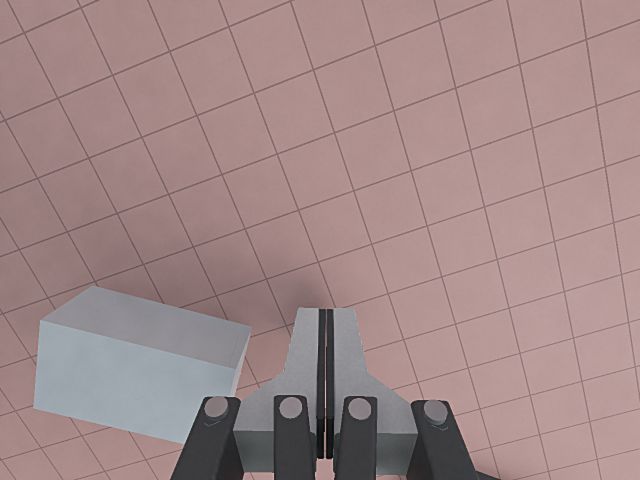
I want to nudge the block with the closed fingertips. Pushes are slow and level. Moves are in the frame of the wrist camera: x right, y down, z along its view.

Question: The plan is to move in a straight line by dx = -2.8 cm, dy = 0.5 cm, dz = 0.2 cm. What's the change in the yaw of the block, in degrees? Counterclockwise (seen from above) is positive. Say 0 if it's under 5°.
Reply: 0
